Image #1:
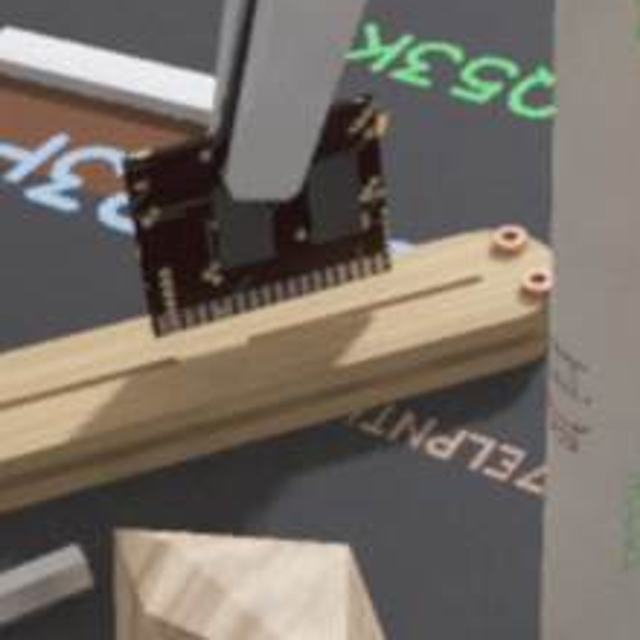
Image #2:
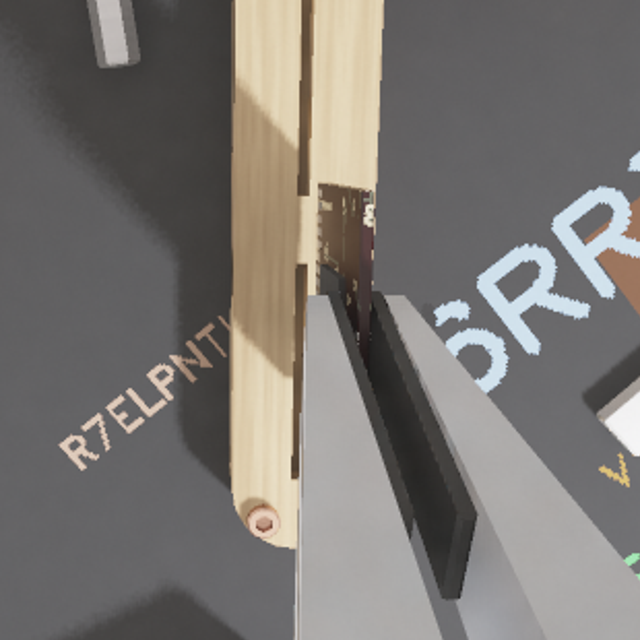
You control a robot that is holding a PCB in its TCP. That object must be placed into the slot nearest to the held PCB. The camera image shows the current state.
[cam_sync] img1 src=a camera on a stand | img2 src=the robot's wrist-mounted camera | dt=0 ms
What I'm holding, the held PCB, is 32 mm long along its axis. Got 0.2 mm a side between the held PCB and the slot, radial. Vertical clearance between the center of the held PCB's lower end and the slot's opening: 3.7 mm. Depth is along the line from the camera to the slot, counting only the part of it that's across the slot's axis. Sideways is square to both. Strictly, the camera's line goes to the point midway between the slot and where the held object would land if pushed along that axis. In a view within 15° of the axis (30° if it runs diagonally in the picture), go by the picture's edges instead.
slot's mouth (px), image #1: [366, 308]
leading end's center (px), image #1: [274, 302]
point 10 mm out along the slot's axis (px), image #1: [363, 257]
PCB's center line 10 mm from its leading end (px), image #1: [267, 250]
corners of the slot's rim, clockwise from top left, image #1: [245, 336], [479, 274], [484, 281], [249, 344]
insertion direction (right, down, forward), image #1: [0.01, 0.84, 0.54]
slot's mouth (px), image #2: [299, 374]
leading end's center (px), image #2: [320, 299]
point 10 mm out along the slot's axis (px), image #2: [307, 393]
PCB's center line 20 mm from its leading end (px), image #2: [344, 324]
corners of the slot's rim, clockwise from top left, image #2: [295, 263], [308, 263], [302, 480], [291, 480]
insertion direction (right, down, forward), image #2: [-0.01, -0.19, 0.98]
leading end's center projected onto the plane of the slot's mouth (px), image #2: [316, 295]
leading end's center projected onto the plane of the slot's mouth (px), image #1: [276, 321]
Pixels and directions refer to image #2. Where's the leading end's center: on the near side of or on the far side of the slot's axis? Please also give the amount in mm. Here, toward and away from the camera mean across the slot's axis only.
10.6 mm to the near side
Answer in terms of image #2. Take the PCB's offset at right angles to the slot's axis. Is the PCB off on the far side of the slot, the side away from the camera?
No
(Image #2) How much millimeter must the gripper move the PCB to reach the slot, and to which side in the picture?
9.0 mm to the left
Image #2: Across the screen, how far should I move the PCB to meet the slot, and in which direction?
9.0 mm to the left
